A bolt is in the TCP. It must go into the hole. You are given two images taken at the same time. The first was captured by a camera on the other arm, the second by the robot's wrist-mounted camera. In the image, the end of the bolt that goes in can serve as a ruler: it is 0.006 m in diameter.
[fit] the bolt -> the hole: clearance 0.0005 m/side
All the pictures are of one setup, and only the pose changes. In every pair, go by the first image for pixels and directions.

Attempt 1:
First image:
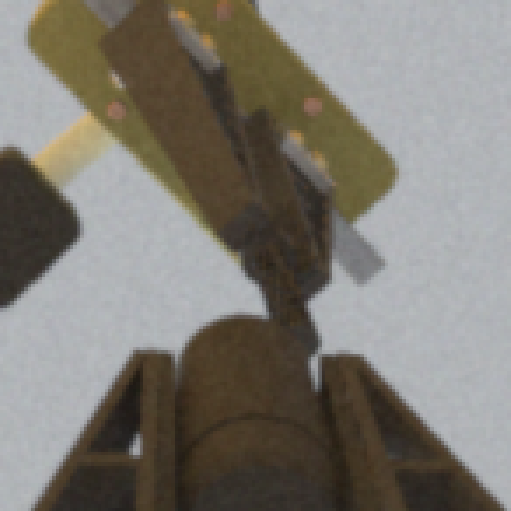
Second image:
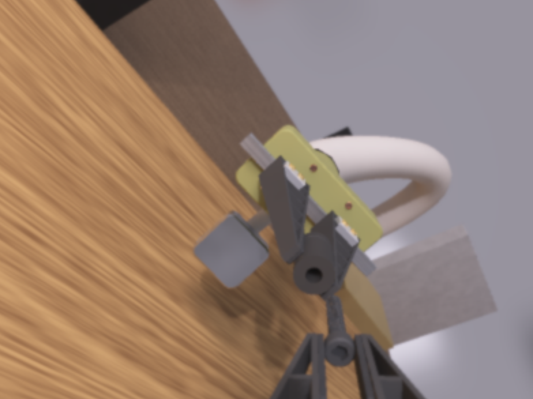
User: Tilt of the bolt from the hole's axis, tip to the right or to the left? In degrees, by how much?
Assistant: 3 degrees right

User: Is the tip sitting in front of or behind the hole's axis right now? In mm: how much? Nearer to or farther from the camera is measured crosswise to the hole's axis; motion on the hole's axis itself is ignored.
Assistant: 3.4 mm behind

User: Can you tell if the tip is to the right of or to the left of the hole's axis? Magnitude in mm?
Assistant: 8.1 mm right

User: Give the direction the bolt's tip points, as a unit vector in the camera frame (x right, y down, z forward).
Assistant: [0.02, 0.14, -0.99]

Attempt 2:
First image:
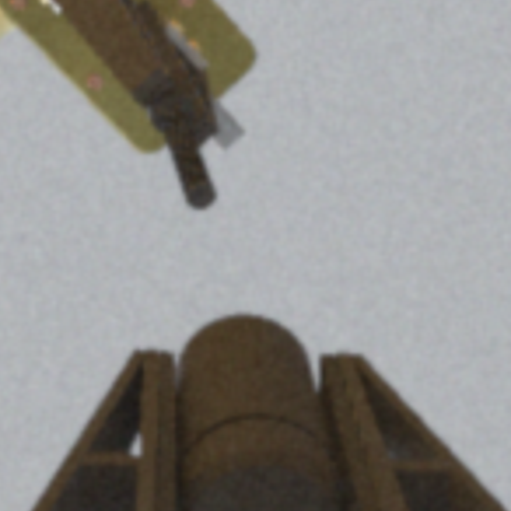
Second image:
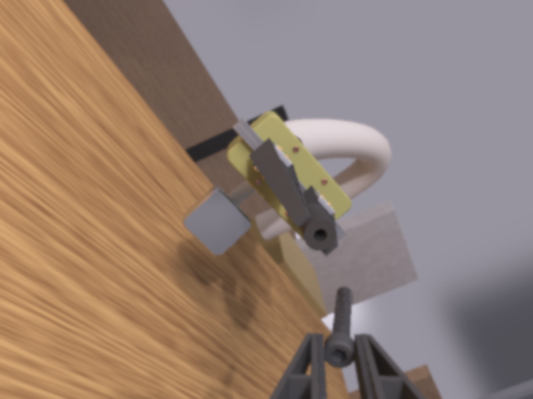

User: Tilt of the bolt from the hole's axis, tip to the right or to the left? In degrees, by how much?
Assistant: 8 degrees right

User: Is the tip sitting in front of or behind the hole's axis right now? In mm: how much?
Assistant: 0.7 mm in front

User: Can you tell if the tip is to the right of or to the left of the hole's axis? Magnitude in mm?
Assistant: 3.6 mm left

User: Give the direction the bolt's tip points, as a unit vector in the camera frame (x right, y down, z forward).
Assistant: [0.14, 0.39, -0.91]
